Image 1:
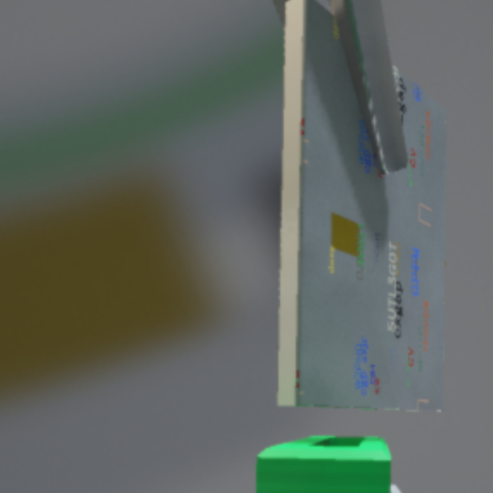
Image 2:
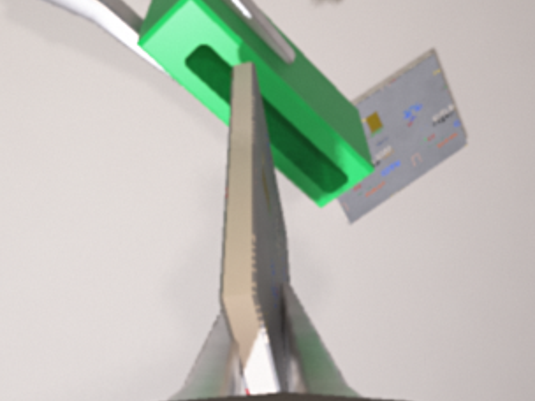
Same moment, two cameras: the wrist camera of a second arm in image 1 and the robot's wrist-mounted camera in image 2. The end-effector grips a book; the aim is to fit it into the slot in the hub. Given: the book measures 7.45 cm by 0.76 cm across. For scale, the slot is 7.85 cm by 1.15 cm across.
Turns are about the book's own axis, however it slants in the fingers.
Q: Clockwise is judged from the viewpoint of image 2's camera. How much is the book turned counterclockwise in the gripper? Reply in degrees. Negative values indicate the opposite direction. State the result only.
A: 9.4

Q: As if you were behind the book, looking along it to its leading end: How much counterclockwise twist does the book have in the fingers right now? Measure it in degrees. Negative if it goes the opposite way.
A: 9.4

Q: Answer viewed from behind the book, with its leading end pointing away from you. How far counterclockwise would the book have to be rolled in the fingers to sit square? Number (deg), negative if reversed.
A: -9.4
